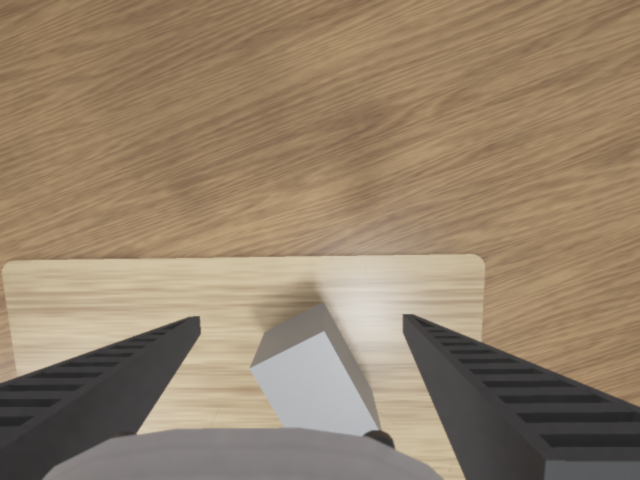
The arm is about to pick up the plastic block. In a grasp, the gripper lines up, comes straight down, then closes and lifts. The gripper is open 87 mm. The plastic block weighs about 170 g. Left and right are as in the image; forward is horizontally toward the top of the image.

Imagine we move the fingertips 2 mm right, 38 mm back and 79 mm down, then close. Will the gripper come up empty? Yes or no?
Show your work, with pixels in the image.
Open fingertips: (247, 334) and (376, 332)
Their height above the table: 15 mm
Way in: clear.
The fingers overlap it by 36 mm from their tips.
Width at the pads: 54 mm
Once gripped, the pads press on it about 10° from head-on.
Weight: about 170 g
Center of mass: (318, 380), 31 mm horizontally from the middle of where it's gripped
The pads can hold that.
Answer: No

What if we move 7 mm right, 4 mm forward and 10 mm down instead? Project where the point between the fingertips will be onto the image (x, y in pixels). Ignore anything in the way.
(316, 306)

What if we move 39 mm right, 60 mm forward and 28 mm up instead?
(413, 179)

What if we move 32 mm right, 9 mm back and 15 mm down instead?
(370, 329)

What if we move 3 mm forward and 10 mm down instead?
(302, 310)
